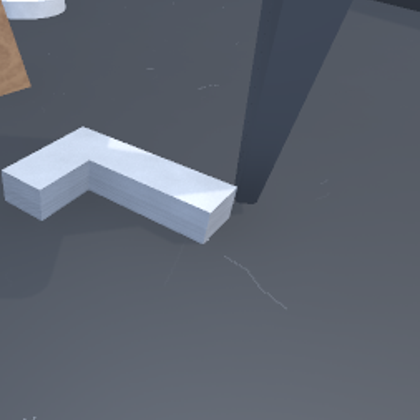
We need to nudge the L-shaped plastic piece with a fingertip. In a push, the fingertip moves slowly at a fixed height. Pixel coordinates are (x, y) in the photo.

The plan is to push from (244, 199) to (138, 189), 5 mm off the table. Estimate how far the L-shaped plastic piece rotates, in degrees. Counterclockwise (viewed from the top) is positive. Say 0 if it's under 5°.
-22
